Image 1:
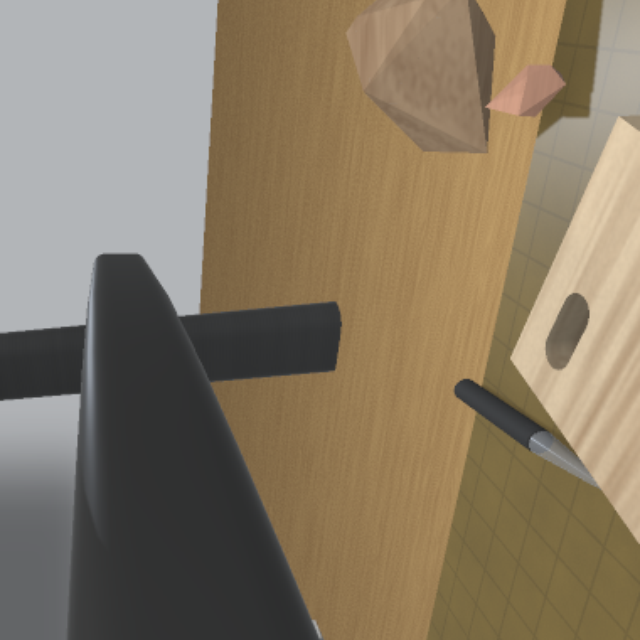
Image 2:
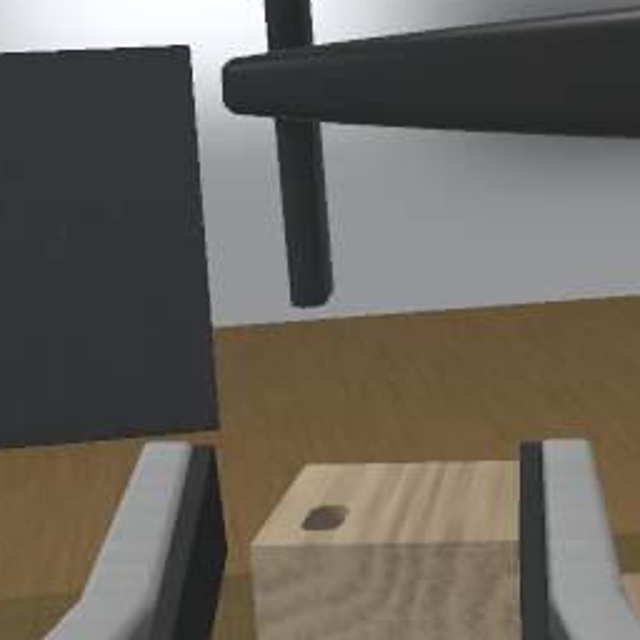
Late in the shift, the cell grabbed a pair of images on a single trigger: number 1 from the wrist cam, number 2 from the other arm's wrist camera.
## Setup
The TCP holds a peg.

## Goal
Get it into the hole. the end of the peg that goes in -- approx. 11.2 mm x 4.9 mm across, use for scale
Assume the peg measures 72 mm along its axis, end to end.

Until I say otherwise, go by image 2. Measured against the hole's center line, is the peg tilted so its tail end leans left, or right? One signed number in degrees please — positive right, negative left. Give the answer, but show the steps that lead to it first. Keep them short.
Tip at [312, 297]
30 mm back along its center line: [294, 82]
If it were straight, that would be at [298, 80]
The difference has a component of 4.3 px left
At about 7.47 px/mm, that's 4.3 / 7.47 = 0.6 mm
Its tail end leans asin(0.6 / 30) = 1° that way, so its tip points right
So: -1
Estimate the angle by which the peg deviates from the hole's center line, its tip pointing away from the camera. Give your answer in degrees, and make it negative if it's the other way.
6
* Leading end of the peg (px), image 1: [333, 337]
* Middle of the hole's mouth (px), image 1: [566, 332]
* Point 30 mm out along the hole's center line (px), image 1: [349, 335]
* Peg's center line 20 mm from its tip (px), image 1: [189, 350]
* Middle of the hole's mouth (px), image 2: [325, 517]
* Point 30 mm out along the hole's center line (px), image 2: [312, 312]
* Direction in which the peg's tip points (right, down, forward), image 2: [0.05, 0.96, 0.29]
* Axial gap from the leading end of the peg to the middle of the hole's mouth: 32.2 mm
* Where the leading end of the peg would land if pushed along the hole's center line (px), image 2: [327, 517]
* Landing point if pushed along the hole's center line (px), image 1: [567, 333]
